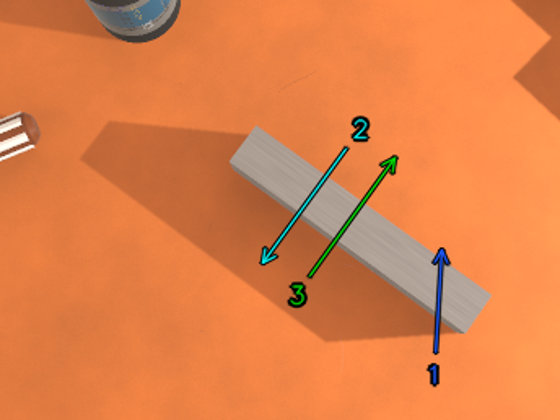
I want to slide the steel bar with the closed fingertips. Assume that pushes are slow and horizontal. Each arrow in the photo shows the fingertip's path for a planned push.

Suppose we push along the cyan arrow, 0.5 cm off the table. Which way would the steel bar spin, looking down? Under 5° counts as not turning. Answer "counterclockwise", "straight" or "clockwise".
counterclockwise
